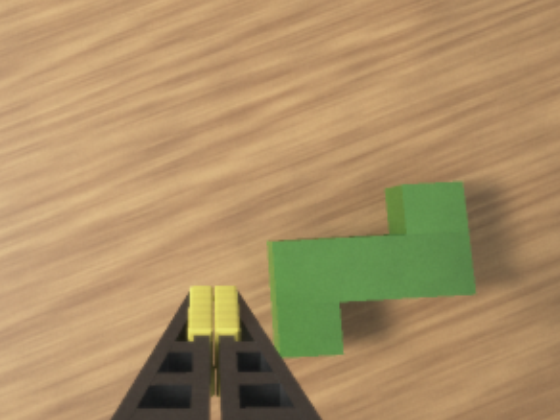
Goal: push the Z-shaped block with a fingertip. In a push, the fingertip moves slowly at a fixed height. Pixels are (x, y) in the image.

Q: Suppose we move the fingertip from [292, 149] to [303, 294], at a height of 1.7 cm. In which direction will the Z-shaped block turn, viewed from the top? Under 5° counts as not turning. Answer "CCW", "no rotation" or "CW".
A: CCW

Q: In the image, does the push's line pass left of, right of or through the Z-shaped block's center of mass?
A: Left of it

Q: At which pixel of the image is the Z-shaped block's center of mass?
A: [365, 266]

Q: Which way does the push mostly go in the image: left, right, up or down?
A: down
